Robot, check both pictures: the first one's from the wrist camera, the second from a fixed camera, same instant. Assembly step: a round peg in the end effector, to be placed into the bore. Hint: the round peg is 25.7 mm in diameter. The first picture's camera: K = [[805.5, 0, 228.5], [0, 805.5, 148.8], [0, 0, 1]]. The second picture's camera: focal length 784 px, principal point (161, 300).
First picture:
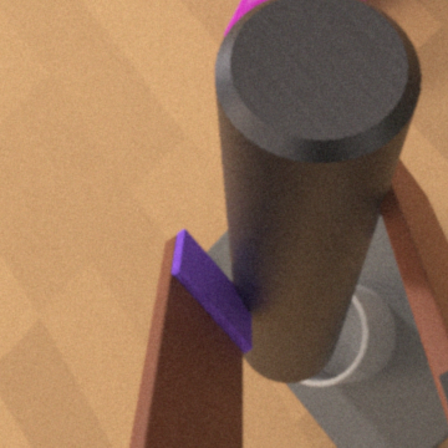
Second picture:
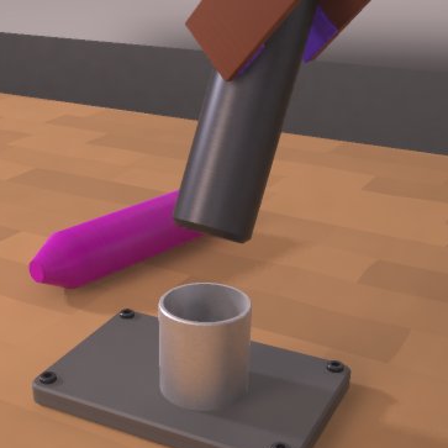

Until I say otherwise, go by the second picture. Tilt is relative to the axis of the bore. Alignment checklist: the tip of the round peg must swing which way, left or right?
right
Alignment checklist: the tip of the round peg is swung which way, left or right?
left
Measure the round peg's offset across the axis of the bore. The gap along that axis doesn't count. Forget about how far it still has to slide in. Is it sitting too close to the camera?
Yes
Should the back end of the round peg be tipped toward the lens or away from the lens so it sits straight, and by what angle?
Toward the lens, 23.2°
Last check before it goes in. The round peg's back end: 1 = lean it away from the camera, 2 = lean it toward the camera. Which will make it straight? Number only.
2
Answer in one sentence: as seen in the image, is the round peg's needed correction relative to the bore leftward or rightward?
Its needed correction is leftward.
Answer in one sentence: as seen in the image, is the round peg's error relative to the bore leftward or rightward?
Its error is rightward.
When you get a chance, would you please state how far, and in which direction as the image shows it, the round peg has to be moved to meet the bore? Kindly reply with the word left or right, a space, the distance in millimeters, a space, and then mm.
left 0.9 mm
